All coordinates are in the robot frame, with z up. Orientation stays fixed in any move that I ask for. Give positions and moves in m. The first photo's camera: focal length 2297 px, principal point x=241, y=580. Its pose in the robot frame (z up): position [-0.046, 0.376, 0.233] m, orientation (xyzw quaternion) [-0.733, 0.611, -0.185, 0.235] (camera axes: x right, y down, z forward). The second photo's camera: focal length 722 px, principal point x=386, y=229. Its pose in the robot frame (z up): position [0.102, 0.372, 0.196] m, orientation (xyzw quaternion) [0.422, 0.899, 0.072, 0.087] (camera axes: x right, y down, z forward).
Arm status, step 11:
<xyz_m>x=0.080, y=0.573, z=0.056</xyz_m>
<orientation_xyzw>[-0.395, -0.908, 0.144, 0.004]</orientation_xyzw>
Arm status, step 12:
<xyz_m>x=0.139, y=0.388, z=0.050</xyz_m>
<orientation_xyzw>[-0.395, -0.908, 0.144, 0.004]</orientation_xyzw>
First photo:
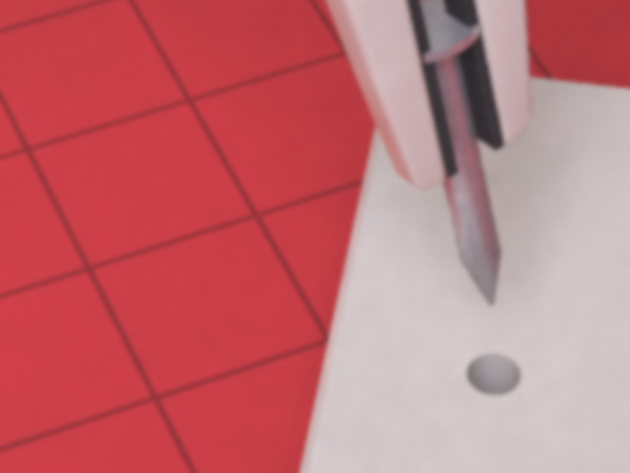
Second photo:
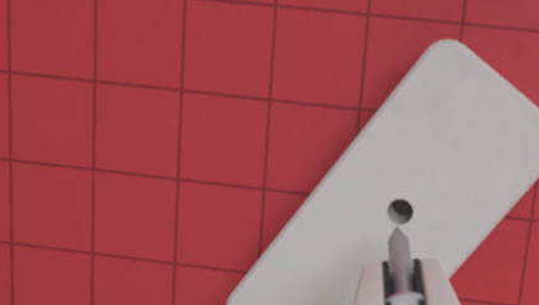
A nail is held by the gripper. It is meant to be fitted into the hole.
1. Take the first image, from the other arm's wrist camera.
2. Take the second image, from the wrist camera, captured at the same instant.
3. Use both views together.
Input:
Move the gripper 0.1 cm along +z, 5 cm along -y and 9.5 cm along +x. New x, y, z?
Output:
x=0.234, y=0.338, z=0.051

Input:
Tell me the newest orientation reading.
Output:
[-0.395, -0.908, 0.144, 0.004]

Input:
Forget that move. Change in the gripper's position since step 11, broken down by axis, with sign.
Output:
x=0.059, y=-0.185, z=-0.006

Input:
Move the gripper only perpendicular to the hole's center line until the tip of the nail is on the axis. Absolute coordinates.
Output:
x=0.138, y=0.387, z=0.050
